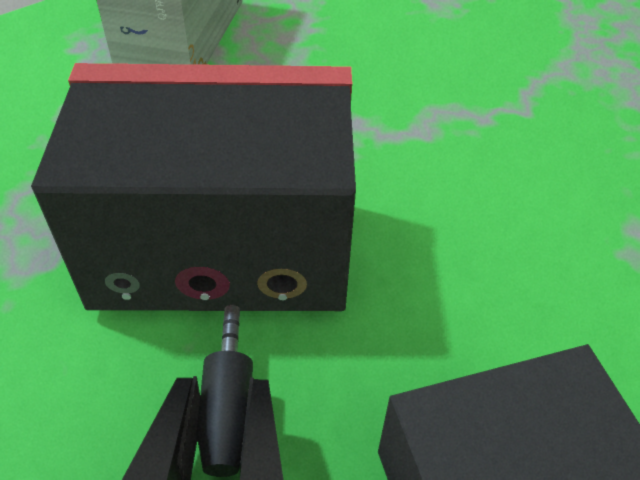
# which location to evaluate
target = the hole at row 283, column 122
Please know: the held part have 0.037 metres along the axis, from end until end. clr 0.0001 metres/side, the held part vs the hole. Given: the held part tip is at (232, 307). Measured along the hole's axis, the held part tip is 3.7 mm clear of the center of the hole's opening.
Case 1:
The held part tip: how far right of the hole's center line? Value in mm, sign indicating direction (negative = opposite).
24.7

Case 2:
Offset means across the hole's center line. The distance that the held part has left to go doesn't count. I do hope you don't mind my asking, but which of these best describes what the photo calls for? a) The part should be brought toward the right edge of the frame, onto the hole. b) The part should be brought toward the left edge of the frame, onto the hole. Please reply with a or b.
b
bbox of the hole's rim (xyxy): [113, 278, 131, 288]
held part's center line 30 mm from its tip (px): (223, 435)
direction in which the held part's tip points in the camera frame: [-0.03, -0.78, 0.63]
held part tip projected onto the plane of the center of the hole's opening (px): (233, 294)
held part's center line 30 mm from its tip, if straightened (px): (220, 434)
